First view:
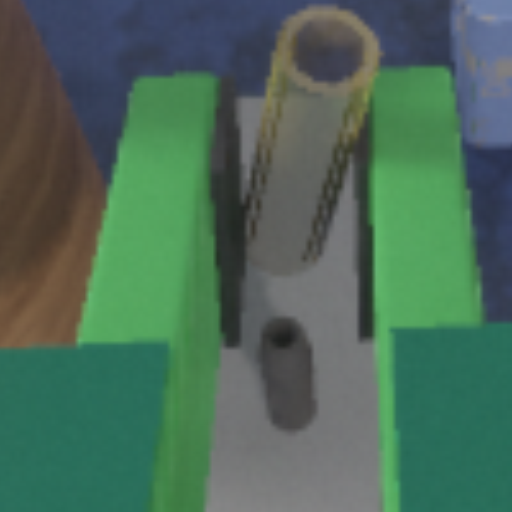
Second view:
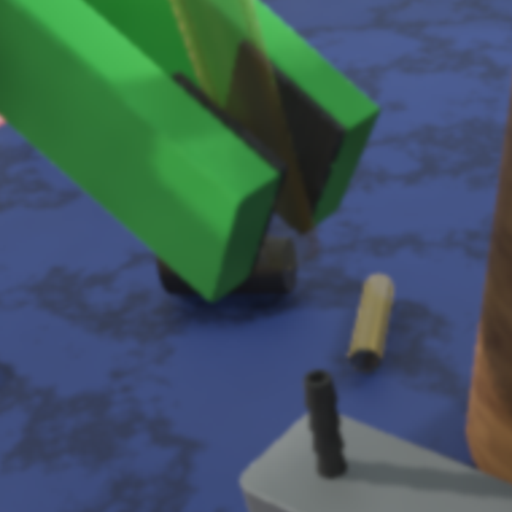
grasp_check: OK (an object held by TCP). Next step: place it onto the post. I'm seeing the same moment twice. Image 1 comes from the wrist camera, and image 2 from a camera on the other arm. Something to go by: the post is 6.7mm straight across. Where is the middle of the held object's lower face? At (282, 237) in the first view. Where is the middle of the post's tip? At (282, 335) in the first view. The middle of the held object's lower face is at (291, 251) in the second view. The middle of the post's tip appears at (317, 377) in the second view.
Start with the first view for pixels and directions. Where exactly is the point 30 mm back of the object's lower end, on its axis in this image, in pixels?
(316, 100)

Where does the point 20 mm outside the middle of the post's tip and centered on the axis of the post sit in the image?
(273, 263)

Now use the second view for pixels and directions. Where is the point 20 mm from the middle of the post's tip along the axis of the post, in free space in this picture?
(302, 282)

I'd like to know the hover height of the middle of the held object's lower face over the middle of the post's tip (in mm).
26 mm

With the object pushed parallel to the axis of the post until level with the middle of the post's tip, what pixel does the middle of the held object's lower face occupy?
(313, 381)

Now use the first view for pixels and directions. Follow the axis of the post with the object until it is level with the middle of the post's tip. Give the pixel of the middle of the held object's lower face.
(294, 335)

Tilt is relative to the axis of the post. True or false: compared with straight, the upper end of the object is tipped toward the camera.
True

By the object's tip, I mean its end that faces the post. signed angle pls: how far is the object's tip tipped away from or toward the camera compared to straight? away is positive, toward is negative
+2°
